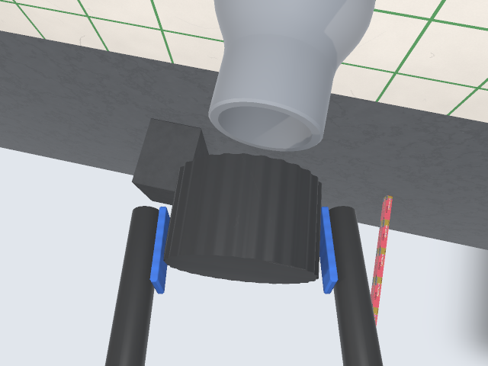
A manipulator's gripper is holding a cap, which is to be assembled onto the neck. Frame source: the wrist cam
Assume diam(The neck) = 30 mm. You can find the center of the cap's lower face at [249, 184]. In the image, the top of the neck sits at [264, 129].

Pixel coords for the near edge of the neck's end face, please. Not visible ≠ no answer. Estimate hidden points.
[270, 104]
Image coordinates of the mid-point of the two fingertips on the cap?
[244, 214]
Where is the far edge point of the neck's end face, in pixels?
[260, 148]
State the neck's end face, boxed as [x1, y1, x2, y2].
[210, 101, 320, 151]
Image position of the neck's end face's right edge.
[319, 141]
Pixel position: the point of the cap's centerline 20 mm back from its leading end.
[241, 259]
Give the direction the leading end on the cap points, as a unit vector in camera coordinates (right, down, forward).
[0.10, -0.93, 0.36]
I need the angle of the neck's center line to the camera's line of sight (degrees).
67°
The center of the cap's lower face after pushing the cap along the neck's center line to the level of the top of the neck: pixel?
[259, 137]
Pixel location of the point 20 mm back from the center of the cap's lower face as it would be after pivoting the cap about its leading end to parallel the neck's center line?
[232, 259]
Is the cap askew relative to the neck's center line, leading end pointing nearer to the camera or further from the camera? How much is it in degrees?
Further, 6°
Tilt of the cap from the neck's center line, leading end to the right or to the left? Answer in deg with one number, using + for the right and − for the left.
-6
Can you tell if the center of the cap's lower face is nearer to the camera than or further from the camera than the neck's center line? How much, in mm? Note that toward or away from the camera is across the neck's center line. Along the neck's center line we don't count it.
Further, 6.4 mm
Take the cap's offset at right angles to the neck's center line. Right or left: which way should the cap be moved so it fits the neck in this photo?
right
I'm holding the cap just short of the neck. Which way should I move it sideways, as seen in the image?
Right.
